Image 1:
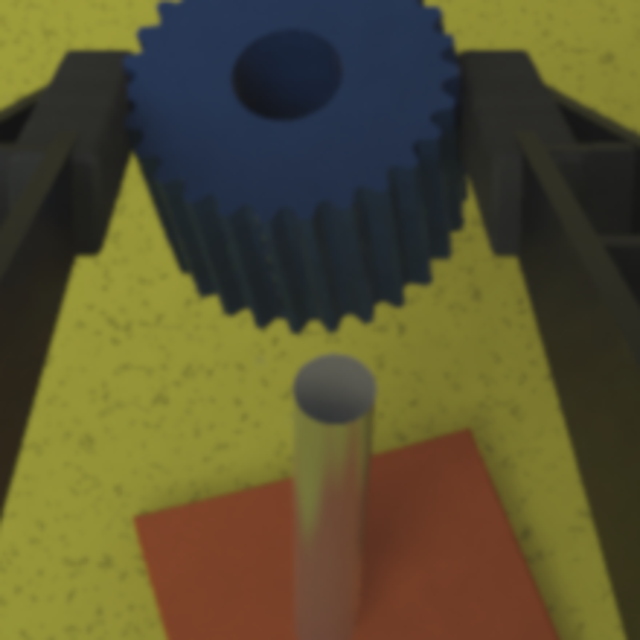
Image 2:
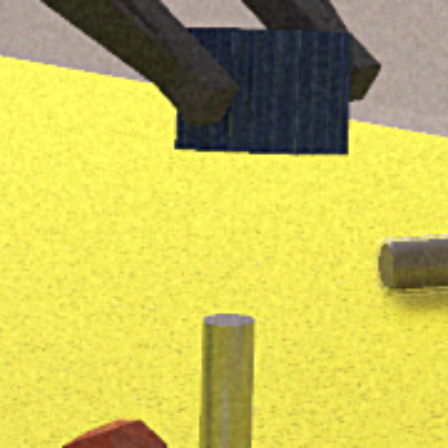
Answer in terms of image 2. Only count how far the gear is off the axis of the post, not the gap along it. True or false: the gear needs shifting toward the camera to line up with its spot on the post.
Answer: False
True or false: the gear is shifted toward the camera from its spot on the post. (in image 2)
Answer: True
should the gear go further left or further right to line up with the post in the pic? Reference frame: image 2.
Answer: further left
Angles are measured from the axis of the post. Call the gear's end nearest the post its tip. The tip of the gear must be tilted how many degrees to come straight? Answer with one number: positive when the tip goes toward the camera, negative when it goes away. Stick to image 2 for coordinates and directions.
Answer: -9°
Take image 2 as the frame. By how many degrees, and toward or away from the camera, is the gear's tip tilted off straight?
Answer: 9 degrees, toward the camera.
